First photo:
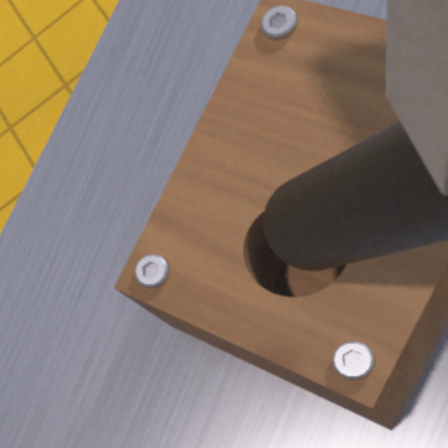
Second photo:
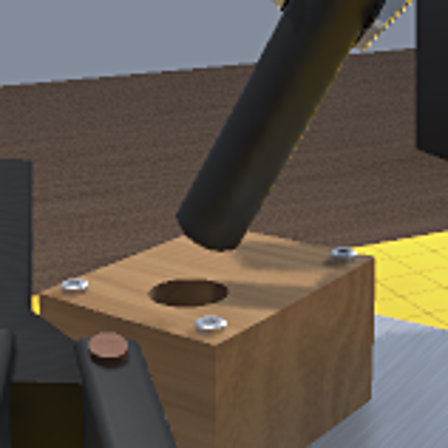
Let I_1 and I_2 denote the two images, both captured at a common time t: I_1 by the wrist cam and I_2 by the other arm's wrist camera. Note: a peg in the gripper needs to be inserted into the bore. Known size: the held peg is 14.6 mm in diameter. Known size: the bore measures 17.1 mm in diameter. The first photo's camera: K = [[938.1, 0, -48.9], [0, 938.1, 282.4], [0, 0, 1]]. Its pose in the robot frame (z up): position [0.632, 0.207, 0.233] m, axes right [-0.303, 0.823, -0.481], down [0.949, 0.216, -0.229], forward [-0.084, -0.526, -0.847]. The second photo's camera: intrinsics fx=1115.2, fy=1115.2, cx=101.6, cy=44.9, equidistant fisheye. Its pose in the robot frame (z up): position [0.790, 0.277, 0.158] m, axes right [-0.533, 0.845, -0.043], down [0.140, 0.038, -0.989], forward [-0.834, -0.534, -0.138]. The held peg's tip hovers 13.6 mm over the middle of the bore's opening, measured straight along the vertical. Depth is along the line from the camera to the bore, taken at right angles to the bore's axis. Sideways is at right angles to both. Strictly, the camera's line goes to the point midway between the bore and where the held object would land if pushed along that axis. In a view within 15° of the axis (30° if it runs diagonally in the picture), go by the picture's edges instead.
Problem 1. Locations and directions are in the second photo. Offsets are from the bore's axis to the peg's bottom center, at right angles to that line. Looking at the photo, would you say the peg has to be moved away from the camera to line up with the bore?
Yes
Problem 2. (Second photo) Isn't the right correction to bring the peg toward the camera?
No
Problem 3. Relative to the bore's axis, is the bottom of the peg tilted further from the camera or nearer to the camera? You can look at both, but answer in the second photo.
Further
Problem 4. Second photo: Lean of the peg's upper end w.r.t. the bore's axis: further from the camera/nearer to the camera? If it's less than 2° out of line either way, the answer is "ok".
Nearer
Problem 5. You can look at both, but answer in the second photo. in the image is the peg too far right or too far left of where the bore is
too far right
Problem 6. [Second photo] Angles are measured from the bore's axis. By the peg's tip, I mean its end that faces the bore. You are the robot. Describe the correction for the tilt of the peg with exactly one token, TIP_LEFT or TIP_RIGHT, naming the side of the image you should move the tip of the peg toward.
TIP_RIGHT
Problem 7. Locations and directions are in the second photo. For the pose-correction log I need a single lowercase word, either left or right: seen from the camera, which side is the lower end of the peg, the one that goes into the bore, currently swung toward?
left
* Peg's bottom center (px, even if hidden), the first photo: (308, 224)
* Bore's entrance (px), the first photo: (295, 247)
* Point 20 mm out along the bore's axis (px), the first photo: (272, 212)
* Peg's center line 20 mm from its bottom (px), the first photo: (365, 202)
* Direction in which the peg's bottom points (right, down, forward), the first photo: [0.00, 0.08, 1.00]
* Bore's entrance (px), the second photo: (188, 292)
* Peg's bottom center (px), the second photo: (205, 232)
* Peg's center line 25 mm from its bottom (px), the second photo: (259, 135)
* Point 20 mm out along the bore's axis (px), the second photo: (186, 201)
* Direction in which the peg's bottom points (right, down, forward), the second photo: [-0.39, 0.83, 0.40]
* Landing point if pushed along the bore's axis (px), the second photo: (206, 294)
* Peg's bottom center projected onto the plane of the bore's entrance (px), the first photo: (321, 247)
